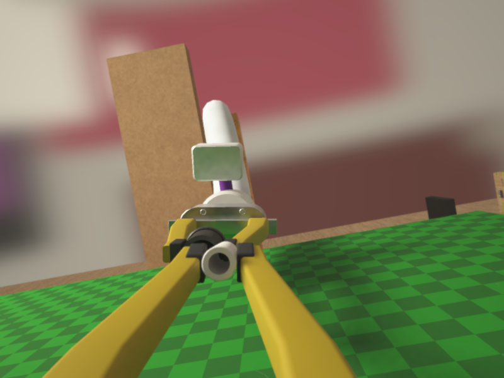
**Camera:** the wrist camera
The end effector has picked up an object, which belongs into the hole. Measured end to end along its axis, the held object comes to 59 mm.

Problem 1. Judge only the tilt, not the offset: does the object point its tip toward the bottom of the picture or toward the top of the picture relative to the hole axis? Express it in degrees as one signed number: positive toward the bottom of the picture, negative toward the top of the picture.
8.4

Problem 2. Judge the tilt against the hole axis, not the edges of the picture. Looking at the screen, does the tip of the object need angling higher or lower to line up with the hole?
Higher

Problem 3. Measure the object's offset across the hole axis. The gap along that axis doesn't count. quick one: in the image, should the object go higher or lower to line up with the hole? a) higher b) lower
b

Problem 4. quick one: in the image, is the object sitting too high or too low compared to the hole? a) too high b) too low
a

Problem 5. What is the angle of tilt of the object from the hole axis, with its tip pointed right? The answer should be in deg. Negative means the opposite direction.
0.0

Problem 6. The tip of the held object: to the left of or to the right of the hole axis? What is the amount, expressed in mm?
13.0 mm right

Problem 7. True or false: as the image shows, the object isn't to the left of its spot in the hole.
True
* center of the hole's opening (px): (202, 255)
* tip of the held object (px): (226, 253)
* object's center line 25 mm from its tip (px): (223, 257)
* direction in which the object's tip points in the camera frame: [-0.03, 0.11, 0.99]
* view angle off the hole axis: 13.7°
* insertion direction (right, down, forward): [-0.03, -0.03, 1.00]
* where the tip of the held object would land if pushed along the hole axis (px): (226, 253)
